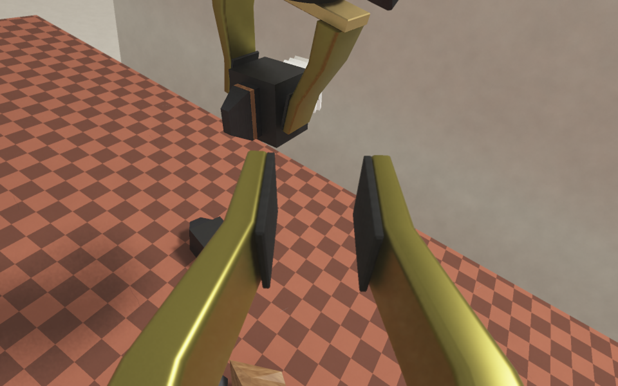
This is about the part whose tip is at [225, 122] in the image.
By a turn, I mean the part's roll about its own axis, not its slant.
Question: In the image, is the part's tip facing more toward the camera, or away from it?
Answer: toward

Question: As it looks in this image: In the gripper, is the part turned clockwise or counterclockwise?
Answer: counterclockwise

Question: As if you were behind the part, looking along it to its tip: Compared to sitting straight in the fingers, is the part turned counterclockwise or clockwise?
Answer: clockwise

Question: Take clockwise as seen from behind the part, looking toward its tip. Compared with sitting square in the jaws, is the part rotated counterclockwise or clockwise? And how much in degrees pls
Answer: 13.6° clockwise

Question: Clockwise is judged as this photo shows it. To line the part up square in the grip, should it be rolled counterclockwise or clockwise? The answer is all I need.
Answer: clockwise
